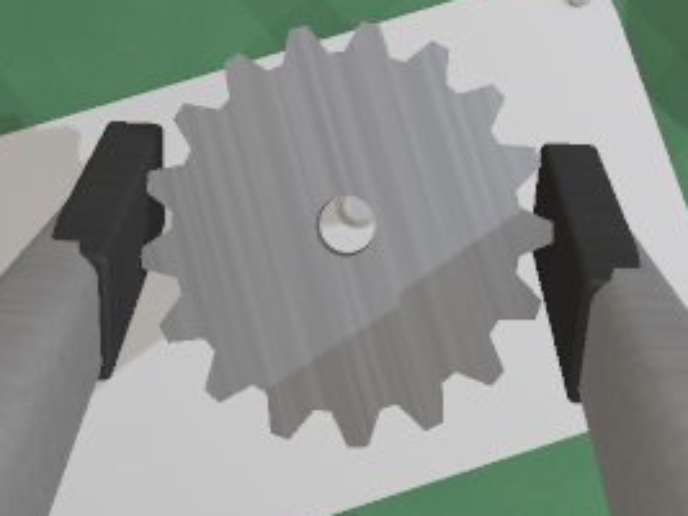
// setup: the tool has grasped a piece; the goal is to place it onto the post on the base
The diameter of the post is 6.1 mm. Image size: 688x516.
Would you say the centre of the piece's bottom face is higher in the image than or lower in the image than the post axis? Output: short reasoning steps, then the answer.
Leading end at [347, 223], post at [357, 205]
Gap along the axis ≈ 16.0 mm
Pushed straight on, it lands at [349, 219]
Its miss has a component of 13.9 px toward the bottom of the picture
Scale that way ≈ 7.6 px/mm
Offset = 13.9 / 7.6 = 1.8 mm
Answer: Lower
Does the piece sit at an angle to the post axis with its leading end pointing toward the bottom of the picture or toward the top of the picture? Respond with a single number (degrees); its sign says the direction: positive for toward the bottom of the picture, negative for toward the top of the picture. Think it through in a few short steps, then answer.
Leading end at [347, 223]
10 mm back along its center line: [344, 226]
If it were straight, that would be at [346, 226]
The difference has a component of 0.0 px toward the bottom of the picture
At about 9.33 px/mm, that's 0.0 / 9.33 = 0.0 mm
Its tail end leans asin(0.0 / 10) = 0° that way
Answer: 0
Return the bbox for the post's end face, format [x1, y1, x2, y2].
[344, 191, 371, 220]
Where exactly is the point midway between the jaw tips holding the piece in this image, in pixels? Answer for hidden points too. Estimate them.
[349, 185]
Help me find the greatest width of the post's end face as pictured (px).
29
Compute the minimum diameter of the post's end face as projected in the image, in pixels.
28
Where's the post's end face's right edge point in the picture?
[371, 205]
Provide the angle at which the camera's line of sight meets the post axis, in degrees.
1
